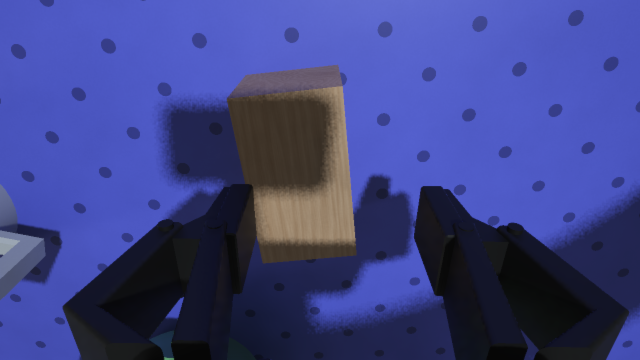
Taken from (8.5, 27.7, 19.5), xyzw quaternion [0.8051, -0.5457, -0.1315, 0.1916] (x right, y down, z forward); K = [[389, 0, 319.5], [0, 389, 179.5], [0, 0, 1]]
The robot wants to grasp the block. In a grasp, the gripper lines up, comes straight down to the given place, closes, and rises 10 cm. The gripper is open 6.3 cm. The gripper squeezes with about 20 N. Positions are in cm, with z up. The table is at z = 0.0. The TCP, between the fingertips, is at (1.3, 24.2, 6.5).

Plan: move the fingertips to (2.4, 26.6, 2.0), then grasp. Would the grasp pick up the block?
Yes.

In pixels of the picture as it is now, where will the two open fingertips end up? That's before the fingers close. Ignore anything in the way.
(228, 126) and (362, 127)

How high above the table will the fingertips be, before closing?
2.0 cm
